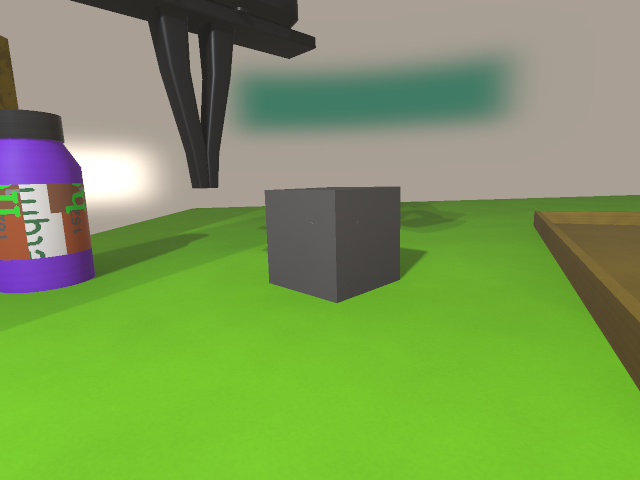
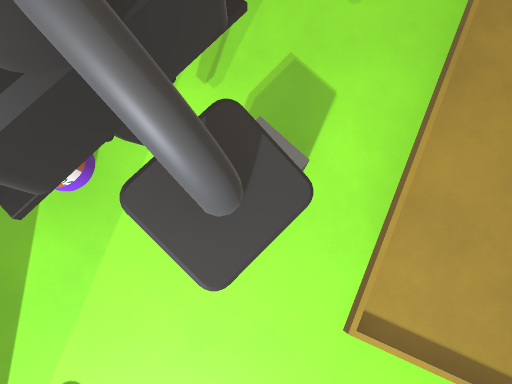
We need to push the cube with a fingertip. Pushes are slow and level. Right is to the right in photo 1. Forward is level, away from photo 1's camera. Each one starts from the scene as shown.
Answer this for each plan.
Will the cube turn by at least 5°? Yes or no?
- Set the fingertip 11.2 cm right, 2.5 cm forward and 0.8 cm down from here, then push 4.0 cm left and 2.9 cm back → No
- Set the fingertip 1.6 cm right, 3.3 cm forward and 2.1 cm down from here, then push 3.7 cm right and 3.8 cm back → No
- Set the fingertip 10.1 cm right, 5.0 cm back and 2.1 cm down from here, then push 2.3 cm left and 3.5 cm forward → Yes
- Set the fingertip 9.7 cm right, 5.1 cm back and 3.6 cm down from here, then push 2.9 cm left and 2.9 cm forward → No
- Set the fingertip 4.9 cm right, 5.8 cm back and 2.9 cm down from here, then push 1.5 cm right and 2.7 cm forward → Yes
